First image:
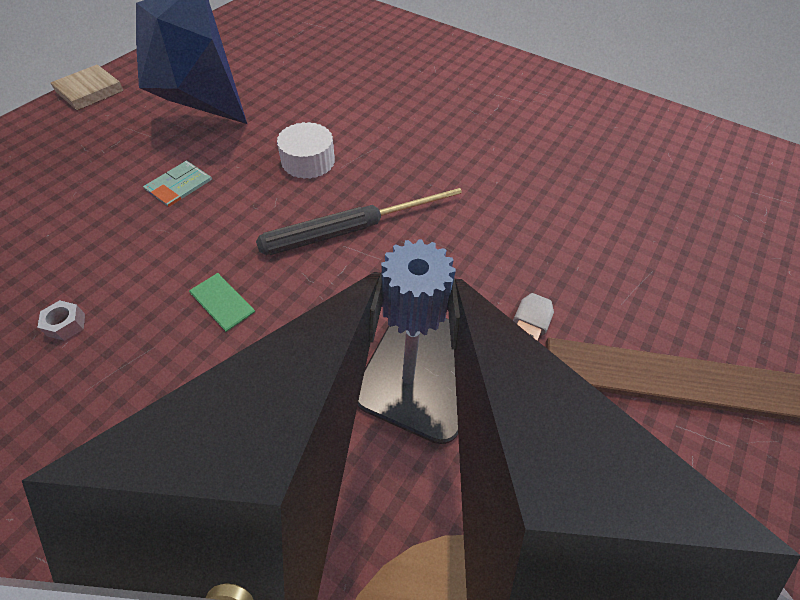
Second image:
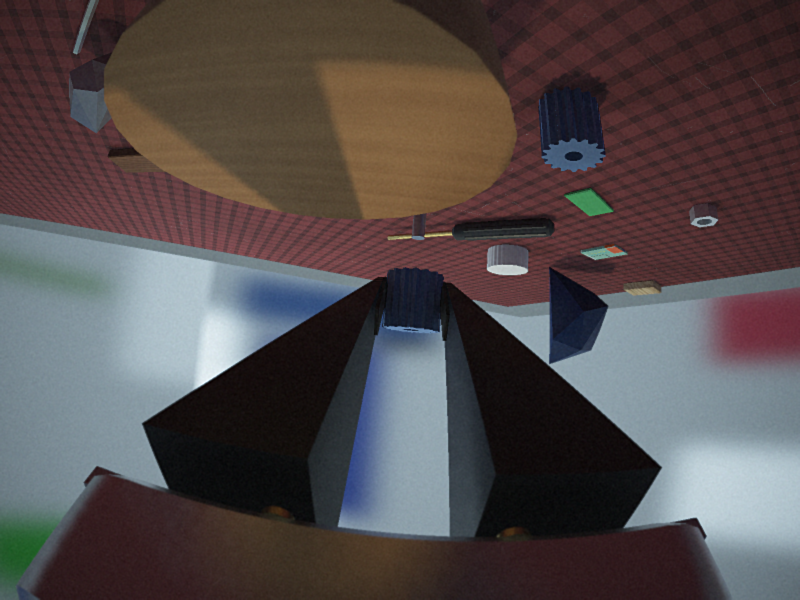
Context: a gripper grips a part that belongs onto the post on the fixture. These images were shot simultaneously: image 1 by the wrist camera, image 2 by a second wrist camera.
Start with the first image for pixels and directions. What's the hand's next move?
It's lined up and straight, so push it straight on.
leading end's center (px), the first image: (414, 308)
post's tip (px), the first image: (413, 330)
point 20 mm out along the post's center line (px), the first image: (416, 301)
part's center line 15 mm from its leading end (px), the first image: (416, 282)
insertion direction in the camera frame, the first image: [-0.03, 0.58, 0.82]
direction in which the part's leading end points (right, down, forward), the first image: [-0.03, 0.58, 0.82]
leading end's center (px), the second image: (415, 274)
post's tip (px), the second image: (418, 237)
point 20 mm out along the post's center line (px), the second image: (413, 283)
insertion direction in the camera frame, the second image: [0.09, -0.98, 0.16]
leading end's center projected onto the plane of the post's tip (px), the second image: (418, 237)
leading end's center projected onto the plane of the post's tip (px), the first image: (412, 331)
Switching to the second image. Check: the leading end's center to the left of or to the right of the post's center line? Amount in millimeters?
0 mm
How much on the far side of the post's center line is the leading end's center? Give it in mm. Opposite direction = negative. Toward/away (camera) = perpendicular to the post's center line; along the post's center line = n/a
0
